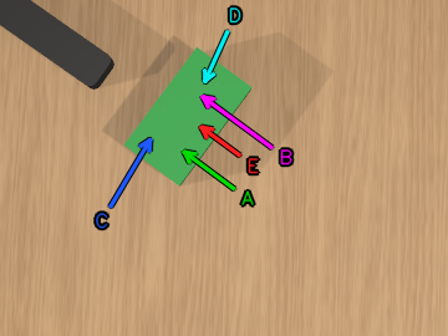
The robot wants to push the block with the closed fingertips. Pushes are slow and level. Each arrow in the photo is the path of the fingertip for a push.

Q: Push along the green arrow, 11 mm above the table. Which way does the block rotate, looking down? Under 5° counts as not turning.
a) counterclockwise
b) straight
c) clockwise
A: c
